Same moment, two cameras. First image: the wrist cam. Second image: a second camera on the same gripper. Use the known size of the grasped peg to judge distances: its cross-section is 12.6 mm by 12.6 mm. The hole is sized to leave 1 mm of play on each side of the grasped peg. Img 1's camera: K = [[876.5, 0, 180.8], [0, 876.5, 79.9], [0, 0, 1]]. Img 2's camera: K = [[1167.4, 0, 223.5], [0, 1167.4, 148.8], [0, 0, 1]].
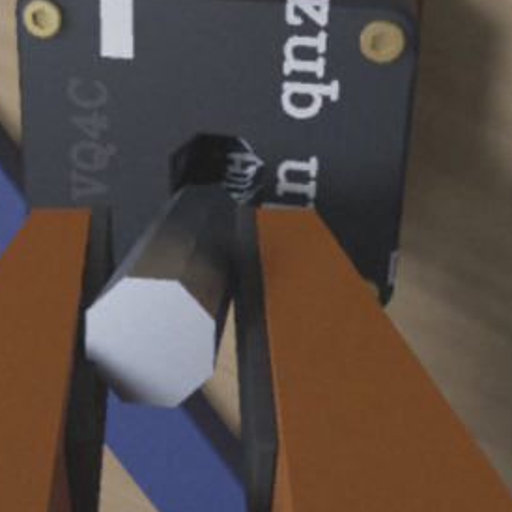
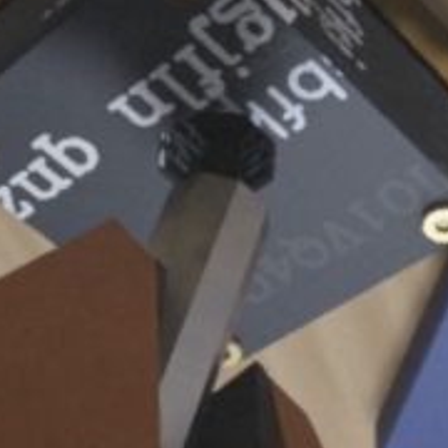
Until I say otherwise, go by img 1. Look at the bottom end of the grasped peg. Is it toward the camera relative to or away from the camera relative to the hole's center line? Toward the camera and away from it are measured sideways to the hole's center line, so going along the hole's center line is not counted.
Away
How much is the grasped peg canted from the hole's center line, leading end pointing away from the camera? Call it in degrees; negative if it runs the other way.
14.4
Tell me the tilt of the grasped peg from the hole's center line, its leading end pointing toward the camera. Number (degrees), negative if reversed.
-14.4
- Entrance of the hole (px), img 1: (217, 179)
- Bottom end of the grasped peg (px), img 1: (203, 227)
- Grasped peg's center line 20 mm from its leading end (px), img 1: (185, 266)
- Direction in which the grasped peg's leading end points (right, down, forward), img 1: [0.14, -0.08, 0.99]
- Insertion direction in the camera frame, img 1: [0.21, -0.32, 0.92]
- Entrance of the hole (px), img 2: (216, 157)
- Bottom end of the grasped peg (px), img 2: (220, 210)
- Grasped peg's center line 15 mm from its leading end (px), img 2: (183, 302)
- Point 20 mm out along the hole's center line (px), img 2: (204, 260)
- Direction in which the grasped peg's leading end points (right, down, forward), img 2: [0.28, -0.69, 0.66]
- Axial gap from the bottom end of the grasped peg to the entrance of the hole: 12.3 mm
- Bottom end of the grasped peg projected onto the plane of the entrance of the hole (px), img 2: (227, 149)
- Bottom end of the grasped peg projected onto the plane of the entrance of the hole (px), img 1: (217, 190)
